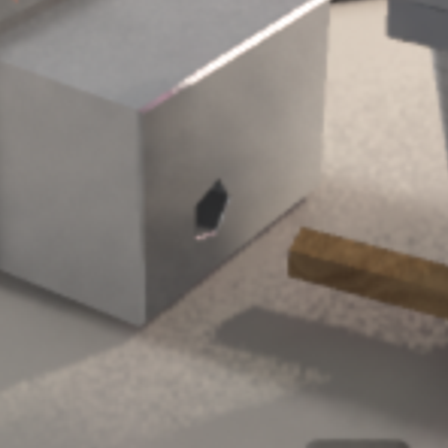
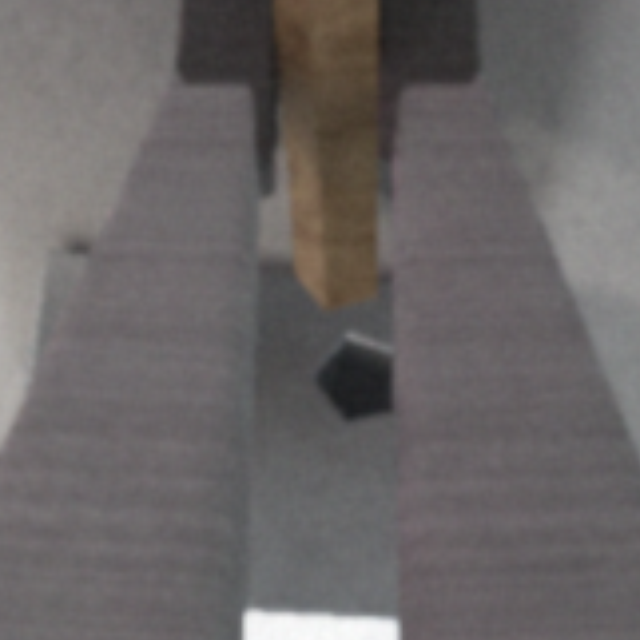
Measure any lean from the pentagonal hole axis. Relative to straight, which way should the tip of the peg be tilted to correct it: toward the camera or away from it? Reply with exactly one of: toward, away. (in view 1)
away
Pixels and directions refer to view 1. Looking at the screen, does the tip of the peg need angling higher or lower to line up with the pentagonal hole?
Higher
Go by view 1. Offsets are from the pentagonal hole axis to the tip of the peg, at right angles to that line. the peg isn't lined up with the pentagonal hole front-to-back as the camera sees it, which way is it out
back, away from the camera
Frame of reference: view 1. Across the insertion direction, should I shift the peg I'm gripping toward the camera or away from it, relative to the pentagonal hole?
I should shift it toward the camera.
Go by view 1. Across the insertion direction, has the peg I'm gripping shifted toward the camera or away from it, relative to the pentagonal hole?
It has shifted away from the camera.
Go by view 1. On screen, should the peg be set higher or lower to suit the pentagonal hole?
higher
